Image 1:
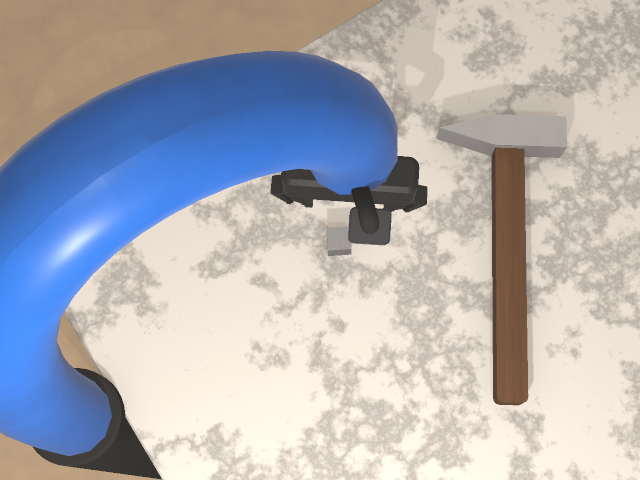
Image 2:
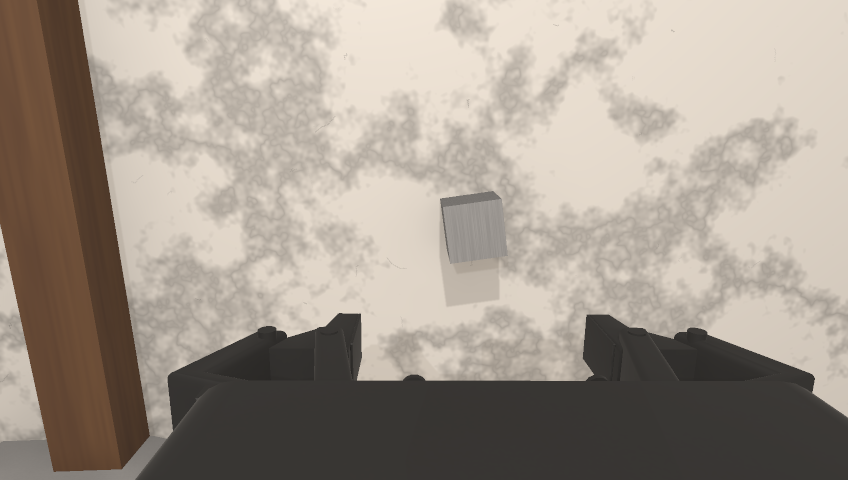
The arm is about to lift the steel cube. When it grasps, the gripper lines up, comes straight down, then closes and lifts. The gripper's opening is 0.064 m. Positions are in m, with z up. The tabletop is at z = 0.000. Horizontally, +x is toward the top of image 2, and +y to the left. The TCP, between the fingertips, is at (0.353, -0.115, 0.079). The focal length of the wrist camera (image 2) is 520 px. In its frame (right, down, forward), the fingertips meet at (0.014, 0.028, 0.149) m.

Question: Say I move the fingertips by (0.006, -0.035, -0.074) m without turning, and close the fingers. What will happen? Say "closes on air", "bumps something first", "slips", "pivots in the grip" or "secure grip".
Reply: bumps something first
